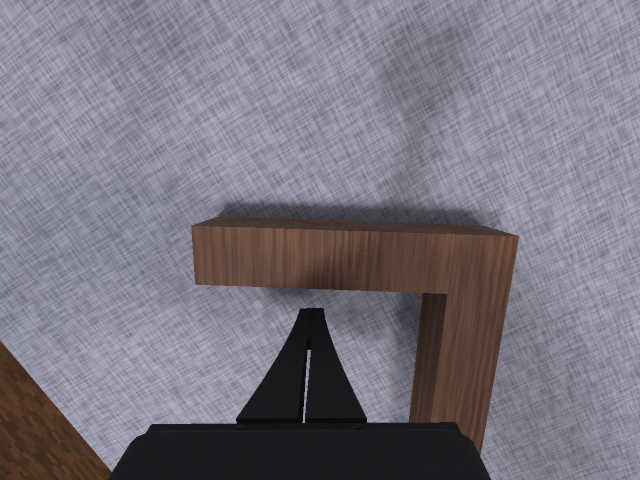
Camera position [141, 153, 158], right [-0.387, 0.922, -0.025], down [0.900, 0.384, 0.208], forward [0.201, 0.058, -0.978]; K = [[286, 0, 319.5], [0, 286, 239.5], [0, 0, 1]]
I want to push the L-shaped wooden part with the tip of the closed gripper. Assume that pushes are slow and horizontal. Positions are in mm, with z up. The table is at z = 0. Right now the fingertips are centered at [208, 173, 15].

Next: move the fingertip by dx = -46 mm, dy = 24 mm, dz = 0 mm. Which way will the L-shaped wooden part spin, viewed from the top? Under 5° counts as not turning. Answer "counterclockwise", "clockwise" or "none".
clockwise

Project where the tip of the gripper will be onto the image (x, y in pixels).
[389, 252]

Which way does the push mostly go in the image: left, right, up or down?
right

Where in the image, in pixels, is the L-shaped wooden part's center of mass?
[395, 311]
